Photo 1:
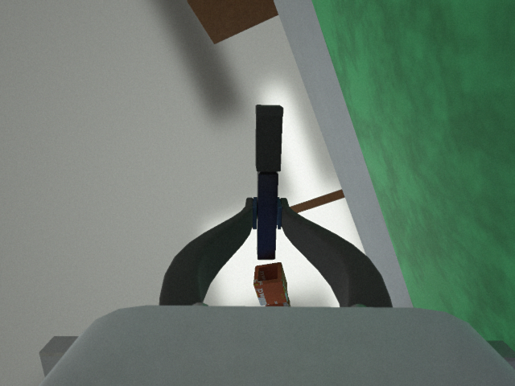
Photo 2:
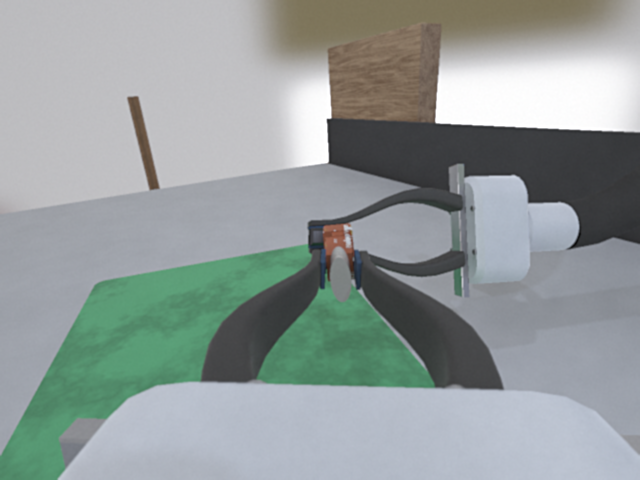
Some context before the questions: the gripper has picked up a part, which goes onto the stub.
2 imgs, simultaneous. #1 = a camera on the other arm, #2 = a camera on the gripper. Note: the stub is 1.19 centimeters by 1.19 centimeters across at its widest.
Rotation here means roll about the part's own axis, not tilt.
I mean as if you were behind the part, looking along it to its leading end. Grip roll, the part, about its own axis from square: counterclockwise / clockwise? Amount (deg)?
6° counterclockwise
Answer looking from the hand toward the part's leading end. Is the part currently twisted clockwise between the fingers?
No
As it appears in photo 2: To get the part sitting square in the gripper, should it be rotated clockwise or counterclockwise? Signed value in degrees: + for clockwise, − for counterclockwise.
6
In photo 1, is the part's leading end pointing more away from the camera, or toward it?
Toward
